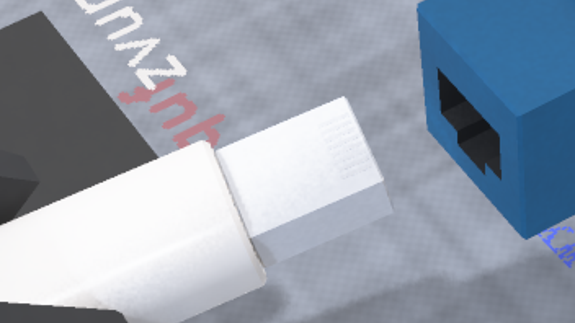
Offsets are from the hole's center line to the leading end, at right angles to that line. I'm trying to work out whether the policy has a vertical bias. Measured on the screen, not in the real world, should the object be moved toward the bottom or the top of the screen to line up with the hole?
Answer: Bottom

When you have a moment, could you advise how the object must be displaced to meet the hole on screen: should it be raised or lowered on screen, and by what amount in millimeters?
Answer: Lowered, 1.8 mm

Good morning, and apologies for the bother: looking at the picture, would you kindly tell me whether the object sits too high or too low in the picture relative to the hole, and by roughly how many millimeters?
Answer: Too high, by 1.8 mm

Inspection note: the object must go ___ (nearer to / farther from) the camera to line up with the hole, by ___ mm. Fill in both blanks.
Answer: Nearer to, 1.5 mm

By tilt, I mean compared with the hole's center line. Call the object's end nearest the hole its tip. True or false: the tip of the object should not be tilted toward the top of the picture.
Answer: False

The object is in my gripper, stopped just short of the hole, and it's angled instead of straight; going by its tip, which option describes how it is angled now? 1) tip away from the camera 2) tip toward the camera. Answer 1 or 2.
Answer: 2

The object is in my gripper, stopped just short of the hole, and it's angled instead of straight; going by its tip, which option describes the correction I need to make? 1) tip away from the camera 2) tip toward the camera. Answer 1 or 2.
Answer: 1

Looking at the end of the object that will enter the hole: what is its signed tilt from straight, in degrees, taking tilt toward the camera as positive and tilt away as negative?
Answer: 15°
